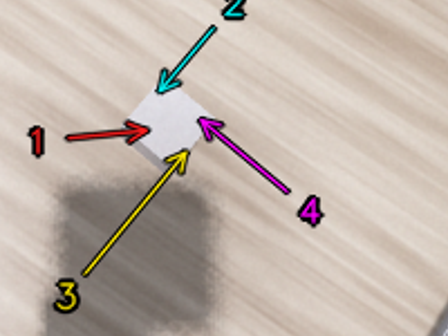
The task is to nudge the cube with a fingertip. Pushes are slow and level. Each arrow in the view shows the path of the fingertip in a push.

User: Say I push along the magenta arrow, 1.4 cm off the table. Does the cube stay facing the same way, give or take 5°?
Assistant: No
